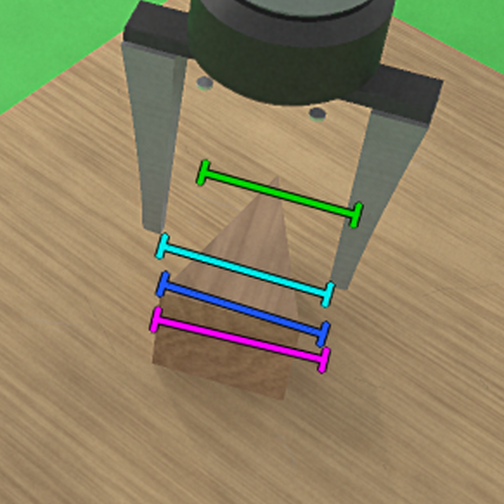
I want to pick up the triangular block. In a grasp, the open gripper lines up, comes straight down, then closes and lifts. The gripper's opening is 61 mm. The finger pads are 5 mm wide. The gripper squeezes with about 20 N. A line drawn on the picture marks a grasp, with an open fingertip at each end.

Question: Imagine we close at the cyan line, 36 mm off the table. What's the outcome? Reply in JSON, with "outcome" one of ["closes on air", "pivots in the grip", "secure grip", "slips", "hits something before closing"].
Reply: {"outcome": "secure grip"}
